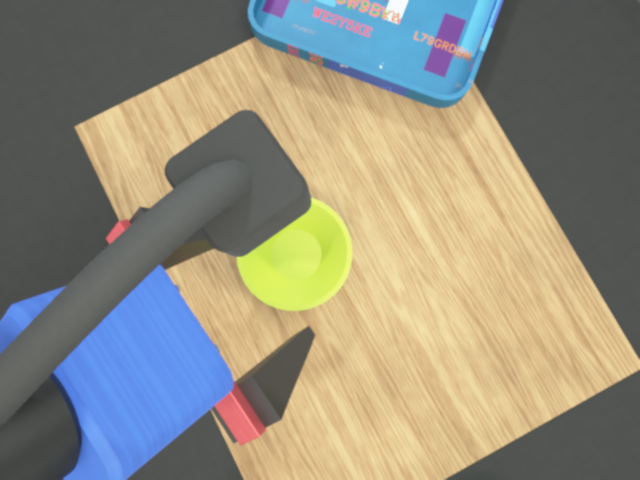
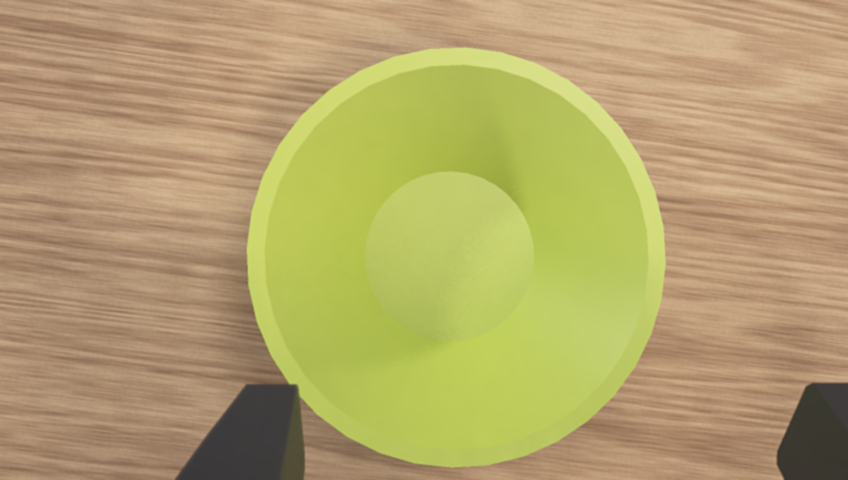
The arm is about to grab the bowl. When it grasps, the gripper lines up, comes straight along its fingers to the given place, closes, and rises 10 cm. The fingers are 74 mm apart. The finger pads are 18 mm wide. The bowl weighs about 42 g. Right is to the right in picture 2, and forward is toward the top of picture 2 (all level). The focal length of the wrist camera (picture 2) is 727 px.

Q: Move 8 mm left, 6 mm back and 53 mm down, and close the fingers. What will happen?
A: It slips out as the fingers close.

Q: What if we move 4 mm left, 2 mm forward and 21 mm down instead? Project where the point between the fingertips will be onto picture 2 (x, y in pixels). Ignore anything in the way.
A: (503, 384)

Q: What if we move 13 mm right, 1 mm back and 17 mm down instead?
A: (603, 401)

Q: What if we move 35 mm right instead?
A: (781, 419)

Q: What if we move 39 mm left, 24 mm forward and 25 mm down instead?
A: (306, 261)

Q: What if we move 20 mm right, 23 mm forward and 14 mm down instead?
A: (648, 268)
